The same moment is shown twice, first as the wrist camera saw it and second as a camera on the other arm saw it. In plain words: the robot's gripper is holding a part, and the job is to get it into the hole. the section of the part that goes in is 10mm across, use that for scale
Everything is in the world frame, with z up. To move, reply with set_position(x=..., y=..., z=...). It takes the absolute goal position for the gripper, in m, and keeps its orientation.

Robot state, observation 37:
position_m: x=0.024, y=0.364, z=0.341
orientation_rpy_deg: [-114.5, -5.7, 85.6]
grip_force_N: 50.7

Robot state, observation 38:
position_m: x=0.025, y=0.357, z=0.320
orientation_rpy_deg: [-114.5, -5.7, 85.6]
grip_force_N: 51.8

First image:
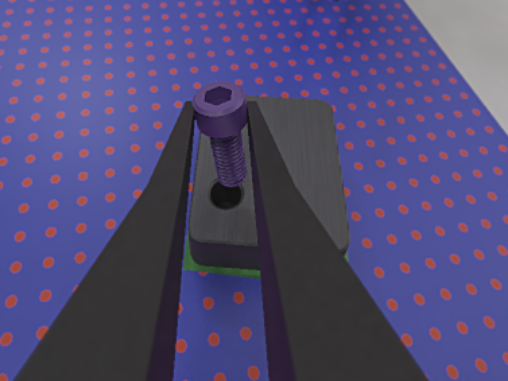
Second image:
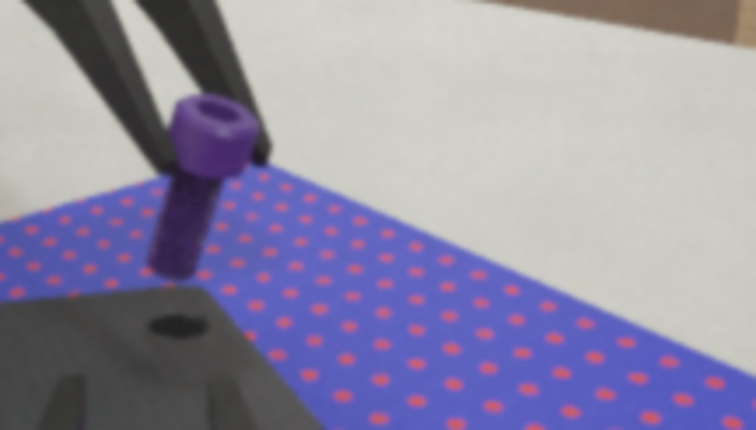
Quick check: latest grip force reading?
51.8 N

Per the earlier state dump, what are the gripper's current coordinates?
x=0.025, y=0.357, z=0.320

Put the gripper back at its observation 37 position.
set_position(x=0.024, y=0.364, z=0.341)
